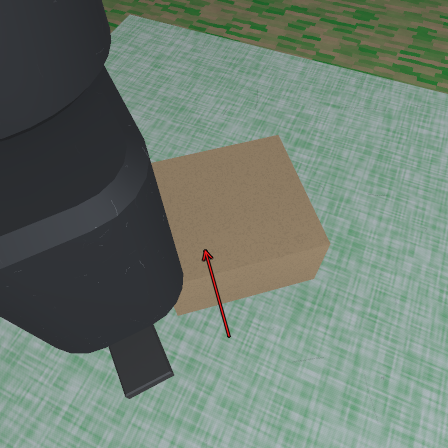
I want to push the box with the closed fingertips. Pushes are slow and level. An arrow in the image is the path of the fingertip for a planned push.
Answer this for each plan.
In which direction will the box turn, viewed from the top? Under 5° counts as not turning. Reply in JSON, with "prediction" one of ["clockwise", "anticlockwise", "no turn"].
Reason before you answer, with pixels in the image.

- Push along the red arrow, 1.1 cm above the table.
Center of mass: (229, 223)
Path: (229, 336) to (205, 251)
Looking along the push, its line passes 1.5 cm left of the center of mass.
Pushing on the left turns it clockwise.
Answer: {"prediction": "clockwise"}
